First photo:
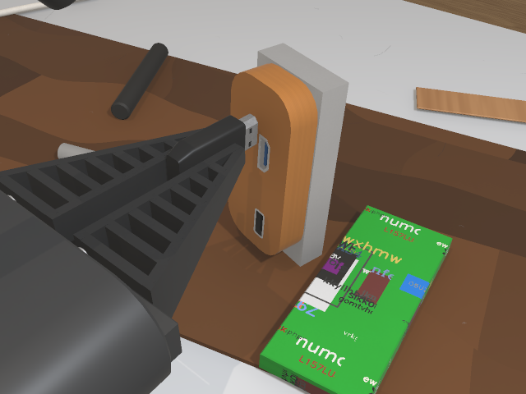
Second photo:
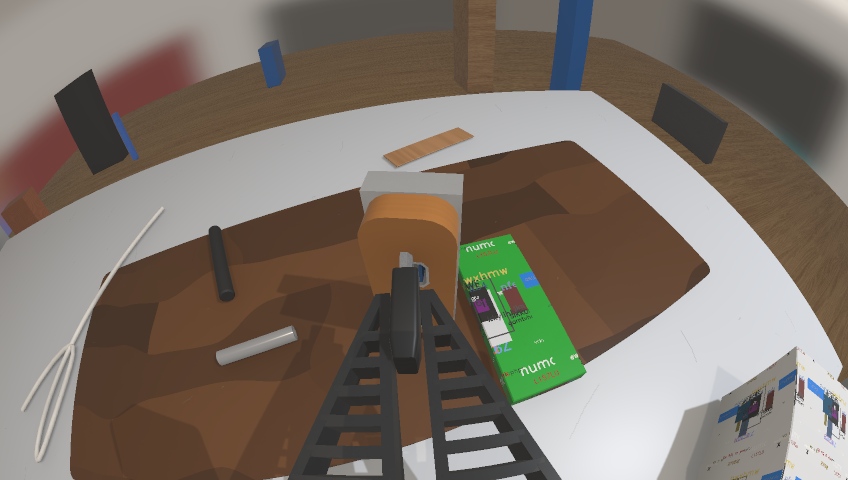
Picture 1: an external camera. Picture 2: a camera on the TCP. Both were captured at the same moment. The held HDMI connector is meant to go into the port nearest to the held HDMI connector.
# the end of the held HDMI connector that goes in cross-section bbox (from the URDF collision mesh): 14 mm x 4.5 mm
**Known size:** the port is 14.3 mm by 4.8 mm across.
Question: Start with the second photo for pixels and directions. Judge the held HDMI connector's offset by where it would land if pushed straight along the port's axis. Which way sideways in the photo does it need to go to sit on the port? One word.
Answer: right
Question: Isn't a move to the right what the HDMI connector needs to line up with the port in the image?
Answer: Yes
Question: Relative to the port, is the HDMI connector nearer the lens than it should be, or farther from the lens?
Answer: Nearer
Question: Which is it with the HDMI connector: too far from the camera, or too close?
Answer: Too close to the camera, 9 mm.
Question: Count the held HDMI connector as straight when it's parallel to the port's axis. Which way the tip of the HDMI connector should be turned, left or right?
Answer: It should be turned to the right.
